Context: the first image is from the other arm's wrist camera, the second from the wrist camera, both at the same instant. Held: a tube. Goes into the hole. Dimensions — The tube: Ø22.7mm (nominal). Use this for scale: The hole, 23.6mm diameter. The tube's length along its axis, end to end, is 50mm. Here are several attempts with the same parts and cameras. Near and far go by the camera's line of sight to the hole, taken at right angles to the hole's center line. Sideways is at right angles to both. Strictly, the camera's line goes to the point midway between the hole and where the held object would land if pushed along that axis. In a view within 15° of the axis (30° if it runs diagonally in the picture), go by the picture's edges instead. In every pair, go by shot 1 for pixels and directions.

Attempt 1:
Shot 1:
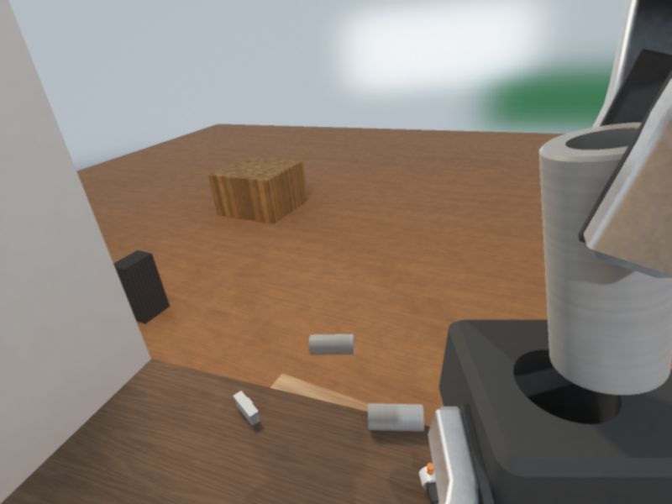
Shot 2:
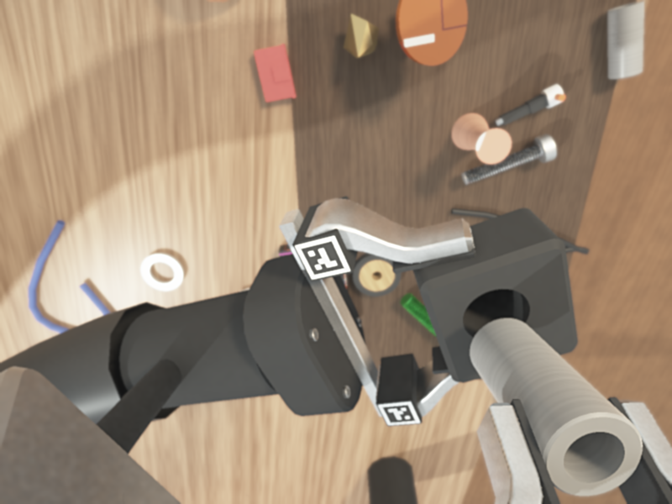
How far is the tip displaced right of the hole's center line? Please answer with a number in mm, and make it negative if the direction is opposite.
+5.6

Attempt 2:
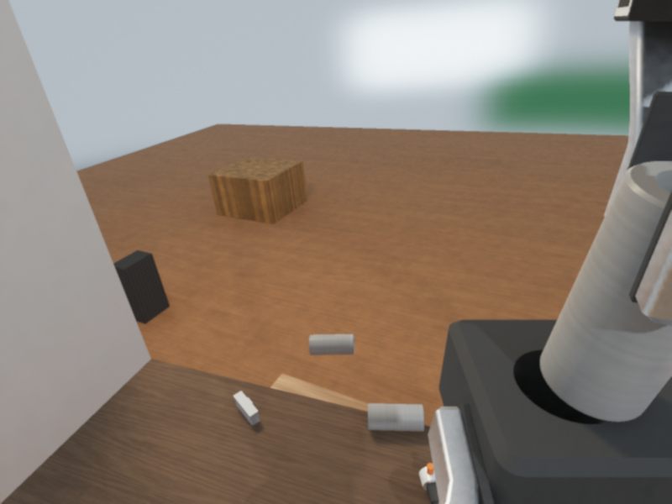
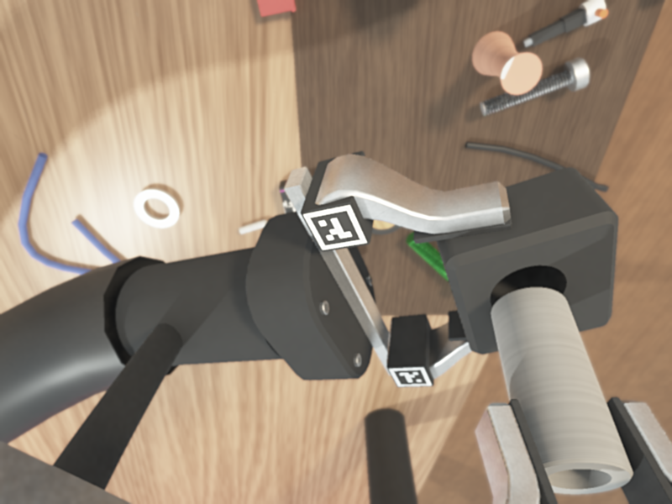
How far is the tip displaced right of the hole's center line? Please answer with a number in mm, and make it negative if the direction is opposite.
+4.5
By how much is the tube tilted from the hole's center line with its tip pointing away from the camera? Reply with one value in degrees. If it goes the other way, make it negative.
+6
